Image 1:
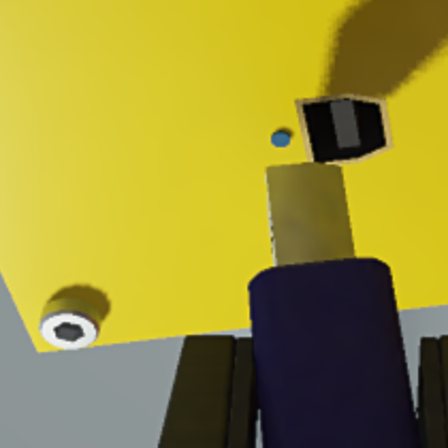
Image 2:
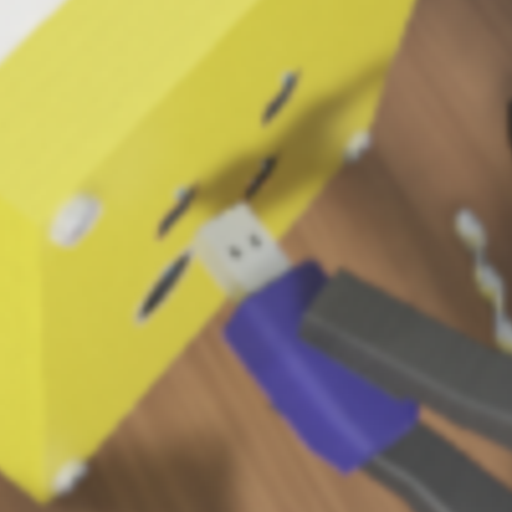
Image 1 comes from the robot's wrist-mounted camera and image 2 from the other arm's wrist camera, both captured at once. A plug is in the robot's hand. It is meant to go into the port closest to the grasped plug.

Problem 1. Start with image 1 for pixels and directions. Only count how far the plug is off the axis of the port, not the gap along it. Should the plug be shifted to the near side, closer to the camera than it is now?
Yes
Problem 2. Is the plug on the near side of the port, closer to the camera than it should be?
No
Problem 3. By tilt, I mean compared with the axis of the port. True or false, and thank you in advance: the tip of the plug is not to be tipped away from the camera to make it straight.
False
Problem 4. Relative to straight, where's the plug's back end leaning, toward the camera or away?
It's leaning away from the camera.
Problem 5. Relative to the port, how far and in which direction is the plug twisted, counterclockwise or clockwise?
It's twisted 8° clockwise.
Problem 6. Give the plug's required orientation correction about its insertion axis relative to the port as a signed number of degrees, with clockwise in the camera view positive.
-8°
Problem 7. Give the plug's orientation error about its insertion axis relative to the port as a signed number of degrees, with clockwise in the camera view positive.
8°
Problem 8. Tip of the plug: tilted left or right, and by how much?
Left by 5°
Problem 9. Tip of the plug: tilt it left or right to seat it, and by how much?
Right by 5°
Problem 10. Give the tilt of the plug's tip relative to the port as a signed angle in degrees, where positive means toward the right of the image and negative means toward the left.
-5°
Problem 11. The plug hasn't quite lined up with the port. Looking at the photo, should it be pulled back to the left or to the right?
It should be pulled back to the right.
